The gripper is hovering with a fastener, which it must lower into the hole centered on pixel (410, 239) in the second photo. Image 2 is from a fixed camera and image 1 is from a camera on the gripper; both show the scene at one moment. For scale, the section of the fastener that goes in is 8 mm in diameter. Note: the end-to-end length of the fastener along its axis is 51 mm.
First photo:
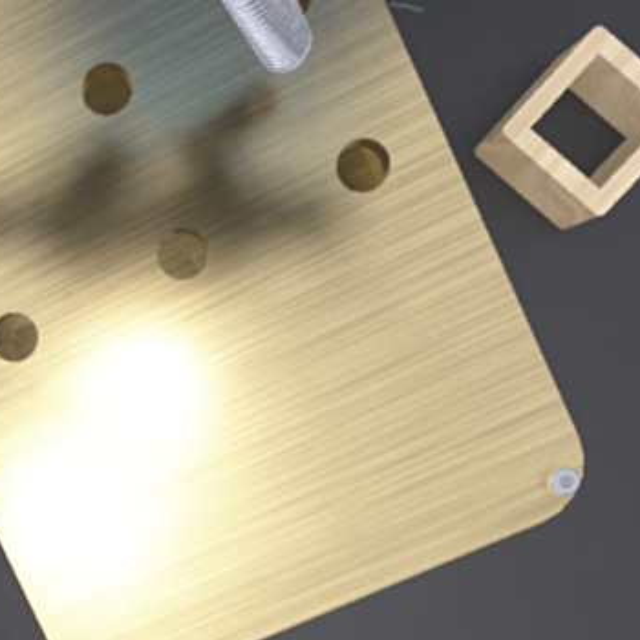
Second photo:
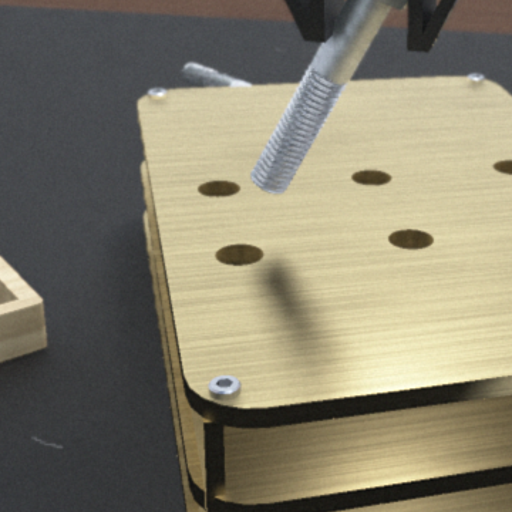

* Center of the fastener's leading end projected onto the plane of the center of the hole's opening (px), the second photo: [268, 225]
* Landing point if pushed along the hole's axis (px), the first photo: [274, 76]
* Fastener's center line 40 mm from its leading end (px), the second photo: [362, 15]
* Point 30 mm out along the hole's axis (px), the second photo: [417, 95]
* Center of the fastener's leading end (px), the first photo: [286, 47]
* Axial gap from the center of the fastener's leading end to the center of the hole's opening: 0.0094 m
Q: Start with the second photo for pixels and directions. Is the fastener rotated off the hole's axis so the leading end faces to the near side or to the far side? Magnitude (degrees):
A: Far side, 7°
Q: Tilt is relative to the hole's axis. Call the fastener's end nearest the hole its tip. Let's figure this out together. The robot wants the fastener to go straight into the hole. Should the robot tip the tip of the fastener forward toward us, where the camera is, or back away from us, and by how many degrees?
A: Forward toward us, 7 degrees.
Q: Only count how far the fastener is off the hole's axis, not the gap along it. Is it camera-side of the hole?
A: No.
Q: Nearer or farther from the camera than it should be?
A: farther
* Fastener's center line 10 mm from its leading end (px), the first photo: [268, 14]
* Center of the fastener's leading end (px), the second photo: [267, 182]
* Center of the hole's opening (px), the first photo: [106, 88]
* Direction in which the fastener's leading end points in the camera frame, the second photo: [-0.49, 0.77, 0.41]
